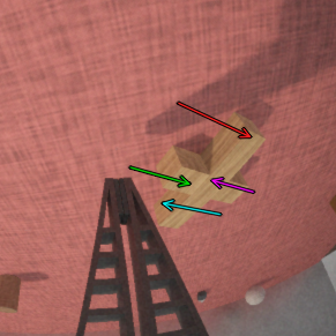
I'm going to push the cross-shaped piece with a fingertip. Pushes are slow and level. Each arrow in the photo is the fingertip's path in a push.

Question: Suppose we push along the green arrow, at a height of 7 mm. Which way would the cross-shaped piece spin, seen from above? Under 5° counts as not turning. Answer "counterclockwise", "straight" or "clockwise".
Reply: counterclockwise
